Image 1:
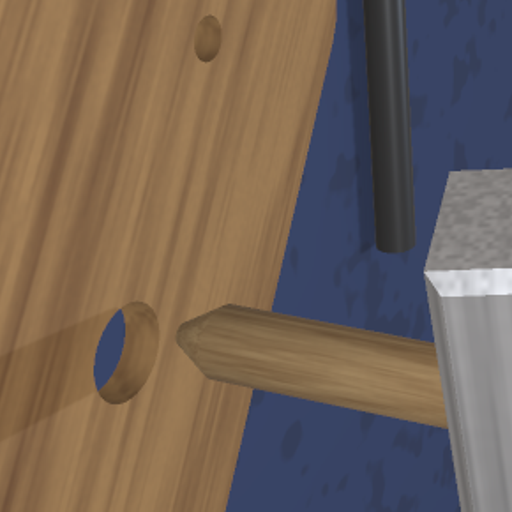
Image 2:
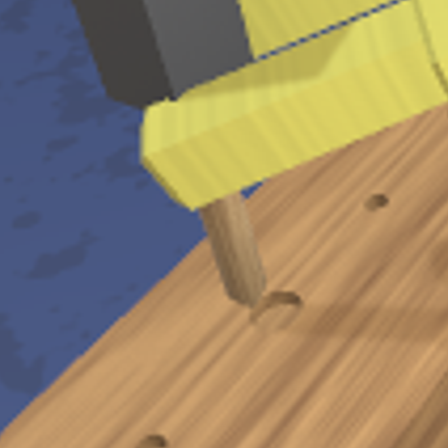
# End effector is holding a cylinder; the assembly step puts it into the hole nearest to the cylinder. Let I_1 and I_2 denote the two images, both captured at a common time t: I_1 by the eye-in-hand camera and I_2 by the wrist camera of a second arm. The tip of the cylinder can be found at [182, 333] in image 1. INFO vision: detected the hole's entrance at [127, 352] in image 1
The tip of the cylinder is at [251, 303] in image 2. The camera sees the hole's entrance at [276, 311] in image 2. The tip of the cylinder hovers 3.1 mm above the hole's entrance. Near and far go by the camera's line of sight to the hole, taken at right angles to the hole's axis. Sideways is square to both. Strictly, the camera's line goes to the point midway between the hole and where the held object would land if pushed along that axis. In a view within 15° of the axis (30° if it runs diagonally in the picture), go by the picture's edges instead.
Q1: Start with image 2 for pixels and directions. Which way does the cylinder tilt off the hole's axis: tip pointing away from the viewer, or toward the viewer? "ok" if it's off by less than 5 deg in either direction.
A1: ok

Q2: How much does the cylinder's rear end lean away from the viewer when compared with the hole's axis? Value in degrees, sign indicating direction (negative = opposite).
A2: 2

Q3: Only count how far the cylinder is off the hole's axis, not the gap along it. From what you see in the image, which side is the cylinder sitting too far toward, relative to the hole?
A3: The left
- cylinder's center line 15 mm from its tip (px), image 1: [342, 365]
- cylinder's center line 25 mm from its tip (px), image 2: [215, 186]
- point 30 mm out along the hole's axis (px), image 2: [235, 177]
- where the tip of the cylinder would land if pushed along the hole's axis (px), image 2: [255, 315]
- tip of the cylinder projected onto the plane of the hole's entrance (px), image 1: [150, 328]
